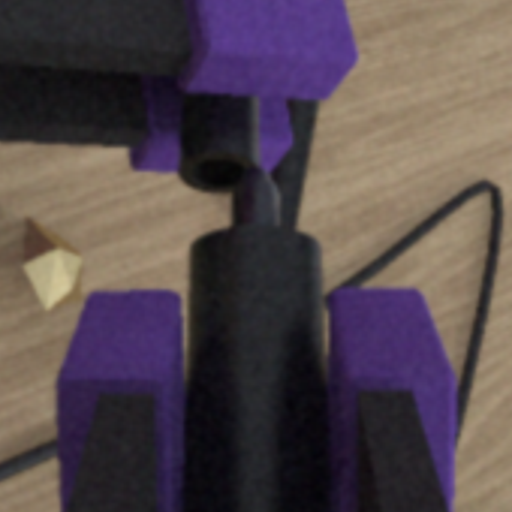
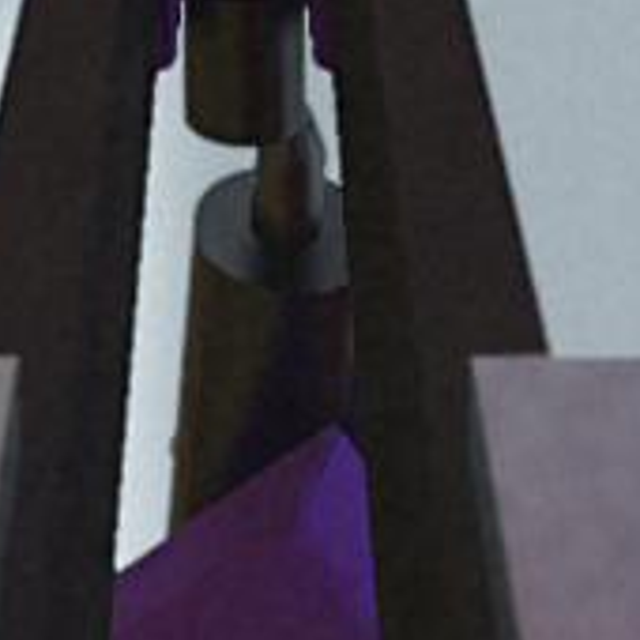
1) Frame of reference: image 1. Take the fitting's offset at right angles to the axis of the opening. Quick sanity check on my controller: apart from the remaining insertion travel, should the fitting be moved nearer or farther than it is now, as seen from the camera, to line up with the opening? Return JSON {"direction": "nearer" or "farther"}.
{"direction": "farther"}
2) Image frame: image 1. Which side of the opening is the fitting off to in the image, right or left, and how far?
Right, 3 mm
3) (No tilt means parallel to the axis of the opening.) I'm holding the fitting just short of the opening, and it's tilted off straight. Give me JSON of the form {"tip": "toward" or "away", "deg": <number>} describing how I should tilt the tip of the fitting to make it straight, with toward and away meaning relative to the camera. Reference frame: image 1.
{"tip": "away", "deg": 5}
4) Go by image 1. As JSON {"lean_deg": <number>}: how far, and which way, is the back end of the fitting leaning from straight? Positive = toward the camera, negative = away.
{"lean_deg": -5}
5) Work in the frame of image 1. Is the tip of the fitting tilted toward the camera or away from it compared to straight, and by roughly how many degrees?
Toward the camera, 5°
